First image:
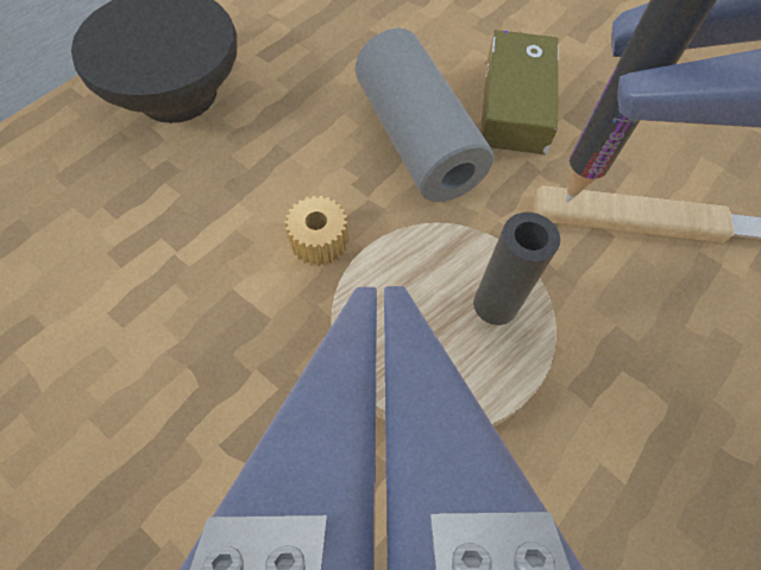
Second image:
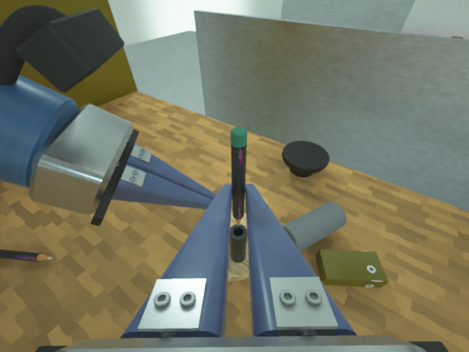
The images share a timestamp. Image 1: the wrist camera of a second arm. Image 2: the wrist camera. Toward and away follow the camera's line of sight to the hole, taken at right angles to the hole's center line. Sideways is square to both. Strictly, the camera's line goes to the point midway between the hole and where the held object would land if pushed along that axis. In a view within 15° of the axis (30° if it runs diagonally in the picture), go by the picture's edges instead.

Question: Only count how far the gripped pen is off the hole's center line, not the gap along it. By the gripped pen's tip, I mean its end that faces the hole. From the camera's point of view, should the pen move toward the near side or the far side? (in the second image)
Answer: Toward the far side.

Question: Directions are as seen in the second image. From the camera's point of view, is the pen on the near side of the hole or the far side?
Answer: The near side.

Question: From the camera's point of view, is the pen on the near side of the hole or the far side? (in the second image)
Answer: The near side.
